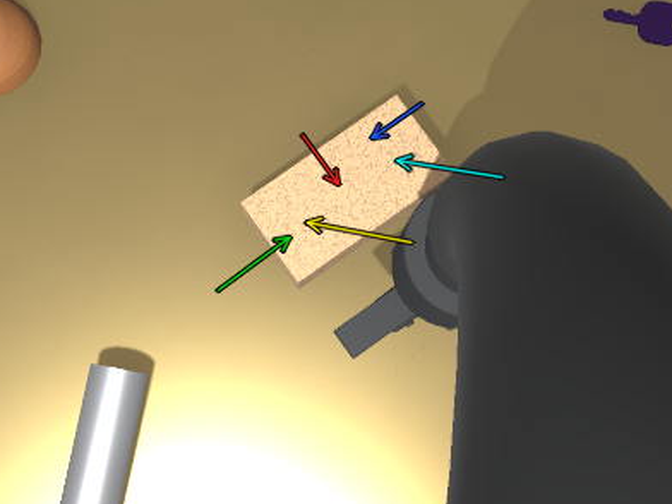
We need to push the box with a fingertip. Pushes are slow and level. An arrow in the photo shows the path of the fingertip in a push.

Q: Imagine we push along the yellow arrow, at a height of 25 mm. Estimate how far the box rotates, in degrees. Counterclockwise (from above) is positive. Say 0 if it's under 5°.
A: -23
